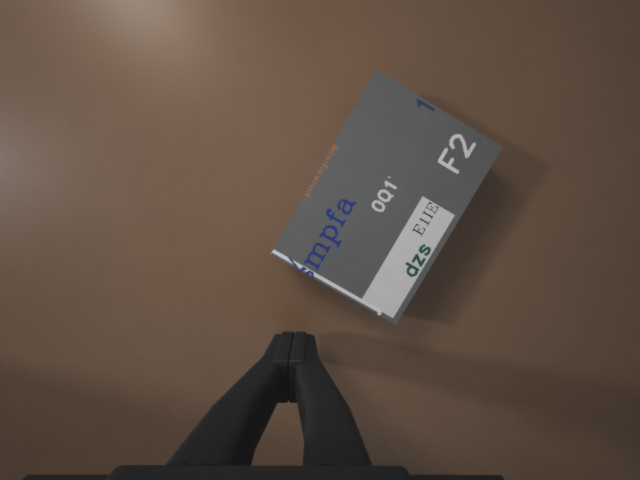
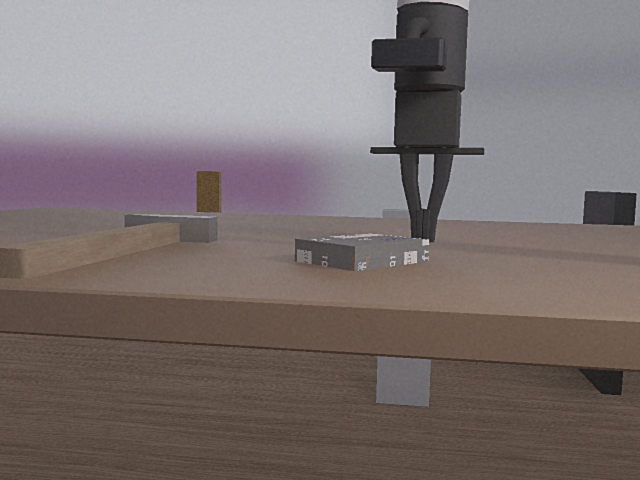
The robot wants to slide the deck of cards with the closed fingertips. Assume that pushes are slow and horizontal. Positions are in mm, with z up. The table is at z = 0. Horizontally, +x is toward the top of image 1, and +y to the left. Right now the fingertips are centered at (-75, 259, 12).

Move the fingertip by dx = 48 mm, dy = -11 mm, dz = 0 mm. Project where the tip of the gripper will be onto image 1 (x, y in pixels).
(315, 253)

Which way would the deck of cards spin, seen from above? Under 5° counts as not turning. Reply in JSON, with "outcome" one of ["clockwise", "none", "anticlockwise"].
{"outcome": "clockwise"}

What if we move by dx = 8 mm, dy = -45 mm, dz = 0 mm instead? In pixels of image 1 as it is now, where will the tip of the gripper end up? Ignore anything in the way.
(383, 332)

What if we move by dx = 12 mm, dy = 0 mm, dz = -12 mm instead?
(295, 316)
